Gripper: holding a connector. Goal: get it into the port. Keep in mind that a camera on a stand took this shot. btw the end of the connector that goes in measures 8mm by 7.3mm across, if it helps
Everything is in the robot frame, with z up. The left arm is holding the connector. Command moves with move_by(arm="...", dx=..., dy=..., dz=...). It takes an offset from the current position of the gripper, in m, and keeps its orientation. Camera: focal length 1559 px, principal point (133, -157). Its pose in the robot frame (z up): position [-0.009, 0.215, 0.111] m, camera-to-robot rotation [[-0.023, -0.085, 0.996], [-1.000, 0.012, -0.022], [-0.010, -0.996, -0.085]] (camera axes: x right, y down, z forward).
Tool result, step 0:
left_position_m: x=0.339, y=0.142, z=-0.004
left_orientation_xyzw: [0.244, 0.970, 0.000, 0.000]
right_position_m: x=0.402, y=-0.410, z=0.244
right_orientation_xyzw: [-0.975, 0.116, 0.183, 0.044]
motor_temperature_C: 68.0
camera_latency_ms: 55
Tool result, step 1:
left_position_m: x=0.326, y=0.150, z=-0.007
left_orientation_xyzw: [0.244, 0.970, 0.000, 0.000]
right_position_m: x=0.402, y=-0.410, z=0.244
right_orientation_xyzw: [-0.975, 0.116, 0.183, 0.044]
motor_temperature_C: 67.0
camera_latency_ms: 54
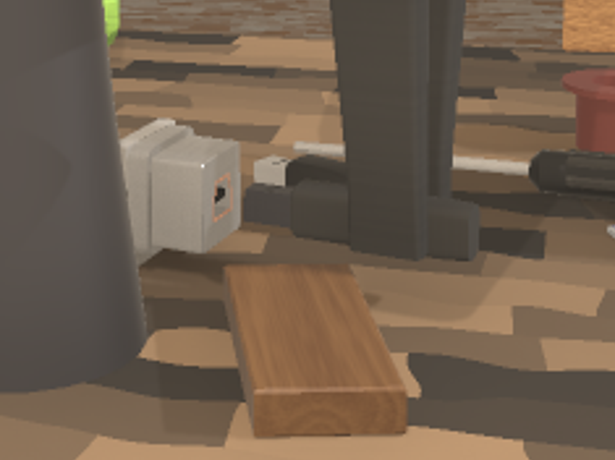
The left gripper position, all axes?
x=0.326, y=0.150, z=-0.007
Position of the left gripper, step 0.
x=0.339, y=0.142, z=-0.004
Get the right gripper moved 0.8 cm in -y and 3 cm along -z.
move_by(arm="right", dx=0.000, dy=-0.008, dz=-0.030)
